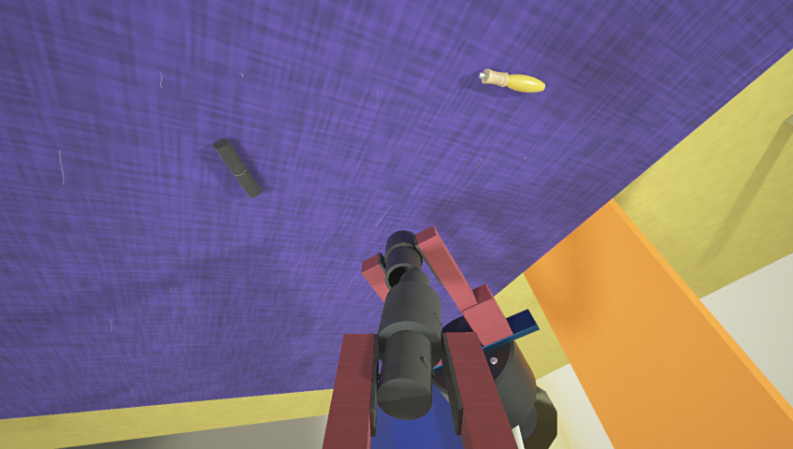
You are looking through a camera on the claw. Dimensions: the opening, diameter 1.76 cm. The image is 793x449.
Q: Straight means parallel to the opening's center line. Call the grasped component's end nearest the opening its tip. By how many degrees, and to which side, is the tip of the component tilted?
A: 5° to the right
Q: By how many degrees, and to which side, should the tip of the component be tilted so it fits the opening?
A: 5° to the left
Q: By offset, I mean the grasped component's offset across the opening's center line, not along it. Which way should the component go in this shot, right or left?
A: It should go left.
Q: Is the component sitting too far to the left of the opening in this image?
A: No
